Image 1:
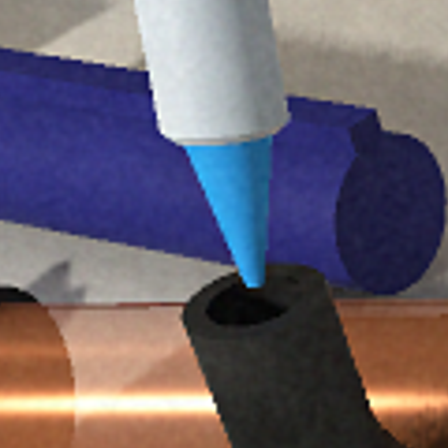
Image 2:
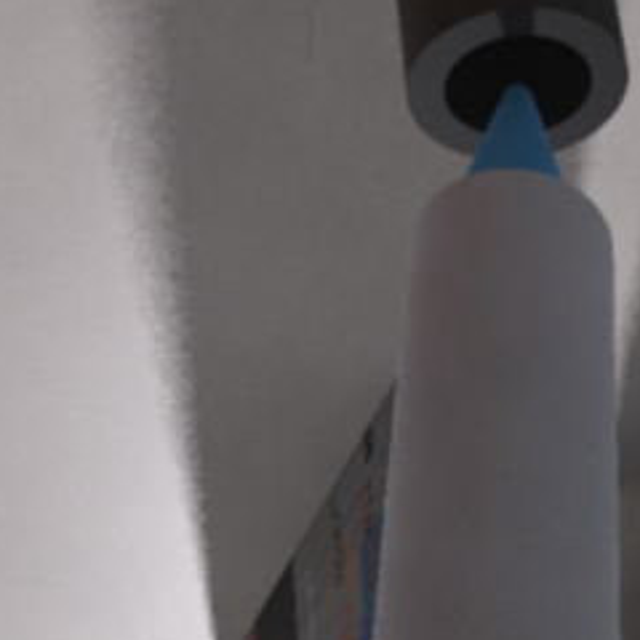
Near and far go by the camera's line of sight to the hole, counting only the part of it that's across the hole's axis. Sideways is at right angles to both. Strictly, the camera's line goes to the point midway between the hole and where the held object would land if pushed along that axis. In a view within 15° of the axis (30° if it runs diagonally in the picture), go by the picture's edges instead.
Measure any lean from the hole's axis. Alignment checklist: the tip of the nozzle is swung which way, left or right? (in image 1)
left
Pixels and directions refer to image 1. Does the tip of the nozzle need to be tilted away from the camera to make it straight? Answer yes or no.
yes
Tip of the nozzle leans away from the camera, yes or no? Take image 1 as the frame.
No
